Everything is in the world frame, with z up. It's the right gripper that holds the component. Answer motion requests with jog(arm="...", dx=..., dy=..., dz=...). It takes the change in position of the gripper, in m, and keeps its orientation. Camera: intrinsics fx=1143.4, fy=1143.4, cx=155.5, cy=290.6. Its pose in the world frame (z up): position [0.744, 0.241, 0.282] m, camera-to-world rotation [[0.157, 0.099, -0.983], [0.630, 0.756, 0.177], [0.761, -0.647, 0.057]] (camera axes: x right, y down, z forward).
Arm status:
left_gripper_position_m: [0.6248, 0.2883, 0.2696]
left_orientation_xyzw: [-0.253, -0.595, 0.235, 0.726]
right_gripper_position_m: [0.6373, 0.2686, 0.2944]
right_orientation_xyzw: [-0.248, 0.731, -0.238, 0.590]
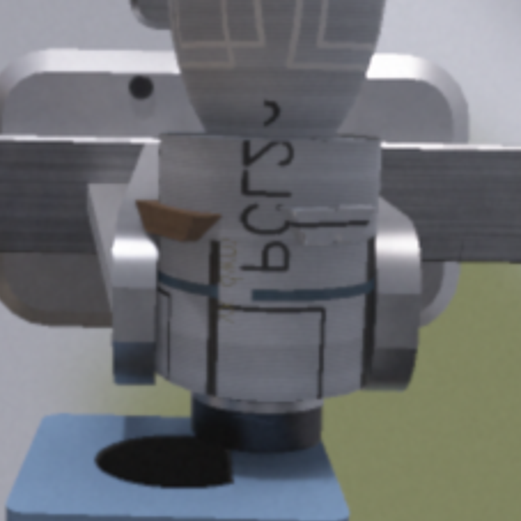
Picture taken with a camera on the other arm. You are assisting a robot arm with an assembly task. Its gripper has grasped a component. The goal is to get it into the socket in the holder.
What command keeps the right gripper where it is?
jog(arm="right", dx=0.0000, dy=0.0000, dz=0.0000)
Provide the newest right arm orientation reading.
[-0.248, 0.731, -0.238, 0.590]
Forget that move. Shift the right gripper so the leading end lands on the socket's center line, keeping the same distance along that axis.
jog(arm="right", dx=0.0027, dy=-0.0055, dz=-0.0069)
